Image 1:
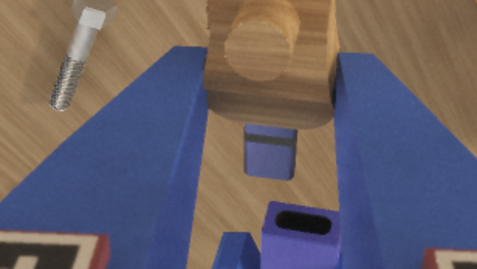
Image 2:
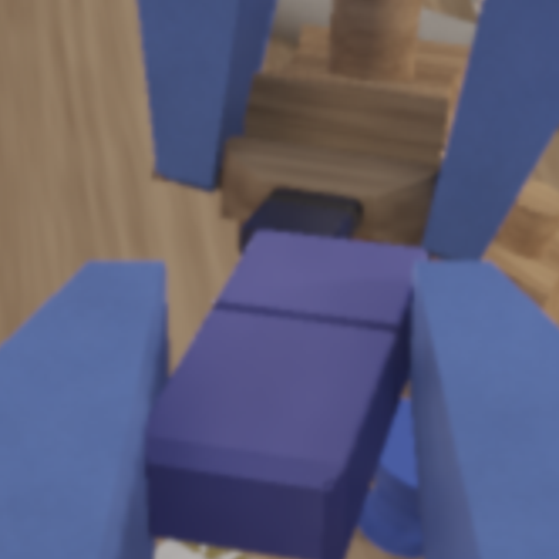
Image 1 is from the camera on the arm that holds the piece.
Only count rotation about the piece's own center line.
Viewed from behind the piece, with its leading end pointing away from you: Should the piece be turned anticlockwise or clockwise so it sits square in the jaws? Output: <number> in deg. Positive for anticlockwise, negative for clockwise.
+8

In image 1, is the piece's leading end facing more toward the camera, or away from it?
Away
